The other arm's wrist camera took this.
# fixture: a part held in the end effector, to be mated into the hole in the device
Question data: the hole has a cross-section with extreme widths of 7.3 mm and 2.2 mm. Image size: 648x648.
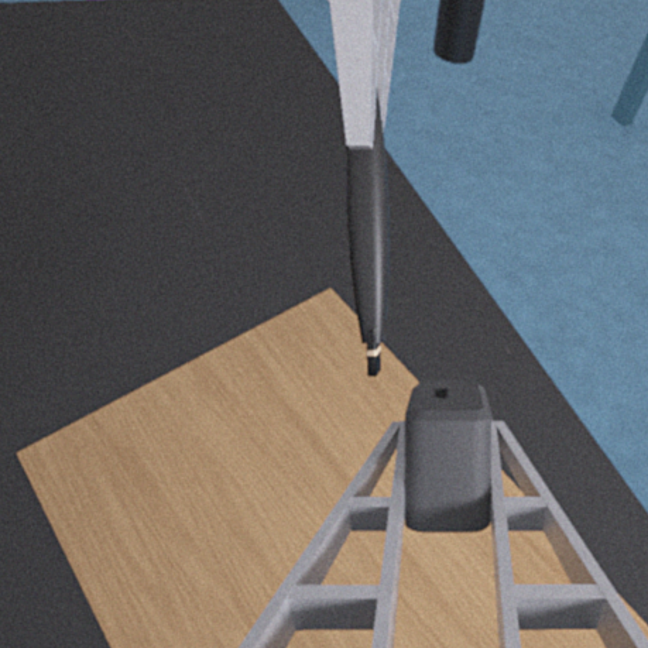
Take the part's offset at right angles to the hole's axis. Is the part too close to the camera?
No.

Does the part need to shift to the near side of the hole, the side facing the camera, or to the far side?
near

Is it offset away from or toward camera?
Away

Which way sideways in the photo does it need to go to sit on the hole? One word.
right

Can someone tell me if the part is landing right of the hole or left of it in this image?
It's landing left of it.

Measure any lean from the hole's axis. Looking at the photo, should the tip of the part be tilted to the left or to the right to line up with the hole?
To the left.

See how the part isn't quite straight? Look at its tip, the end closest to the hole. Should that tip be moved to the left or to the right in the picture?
Left
